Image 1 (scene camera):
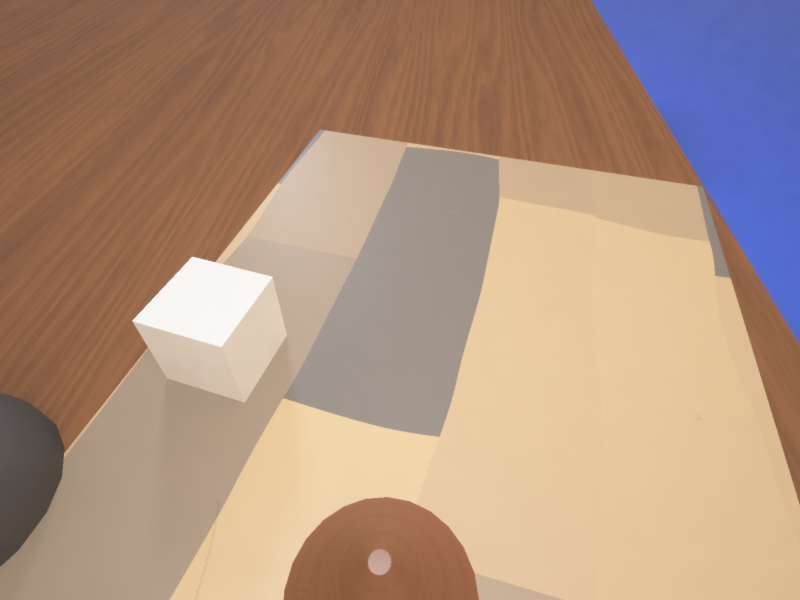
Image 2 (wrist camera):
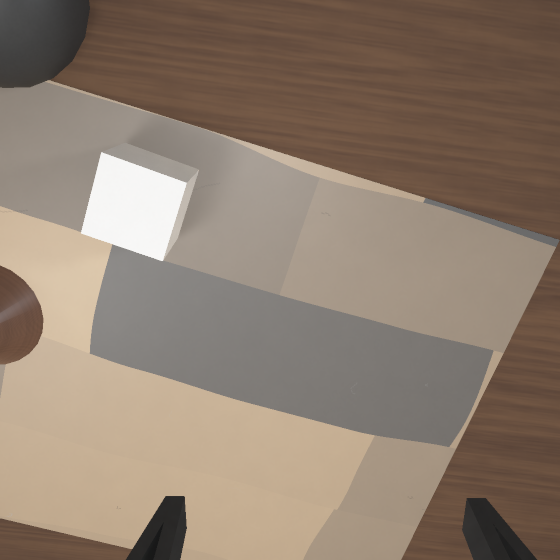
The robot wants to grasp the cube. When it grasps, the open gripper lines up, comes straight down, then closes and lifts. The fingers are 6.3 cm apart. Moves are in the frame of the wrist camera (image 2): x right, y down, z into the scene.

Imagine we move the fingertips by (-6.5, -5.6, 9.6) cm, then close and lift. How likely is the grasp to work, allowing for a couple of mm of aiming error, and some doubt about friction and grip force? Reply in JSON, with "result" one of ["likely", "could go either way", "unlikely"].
{"result": "unlikely"}

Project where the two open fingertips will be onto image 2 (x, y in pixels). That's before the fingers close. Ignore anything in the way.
(64, 272) and (221, 273)

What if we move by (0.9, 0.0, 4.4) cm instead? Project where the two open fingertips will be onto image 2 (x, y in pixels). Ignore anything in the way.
(239, 451) and (445, 453)

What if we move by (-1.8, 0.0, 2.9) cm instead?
(138, 468) and (364, 469)

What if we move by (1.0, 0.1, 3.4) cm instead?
(241, 465) and (460, 467)

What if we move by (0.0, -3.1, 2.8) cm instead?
(202, 357) and (430, 359)

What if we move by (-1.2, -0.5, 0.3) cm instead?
(136, 485) and (408, 487)
